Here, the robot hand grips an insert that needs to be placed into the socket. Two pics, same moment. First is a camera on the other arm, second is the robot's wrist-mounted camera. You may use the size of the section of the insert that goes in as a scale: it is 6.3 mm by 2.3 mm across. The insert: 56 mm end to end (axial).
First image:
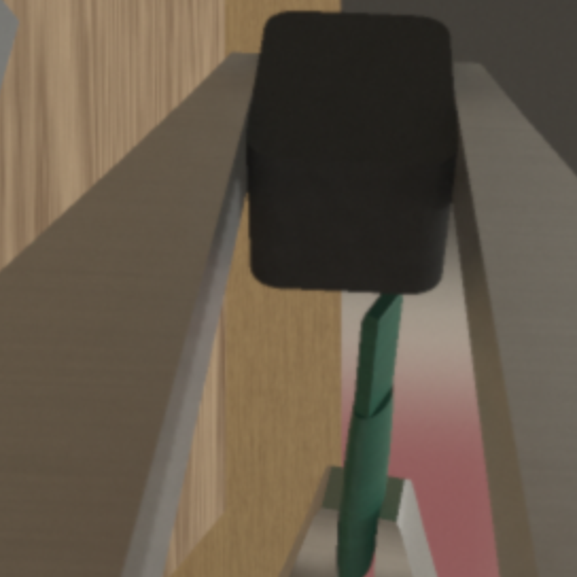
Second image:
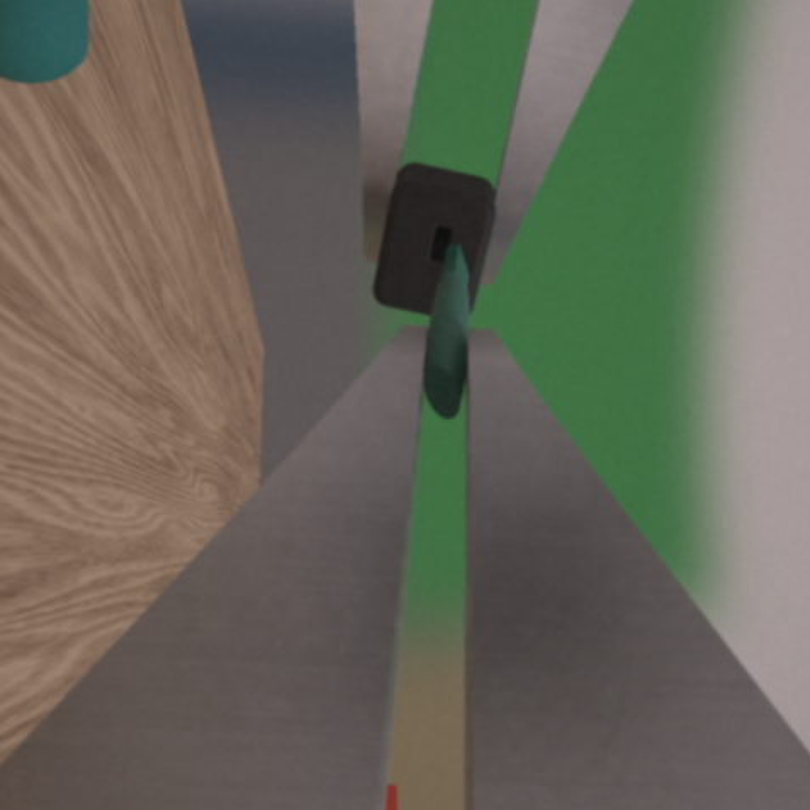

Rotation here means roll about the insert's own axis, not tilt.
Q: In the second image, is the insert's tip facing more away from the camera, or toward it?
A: Away
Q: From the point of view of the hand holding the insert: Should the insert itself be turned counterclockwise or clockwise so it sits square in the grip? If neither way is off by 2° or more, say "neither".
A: Clockwise
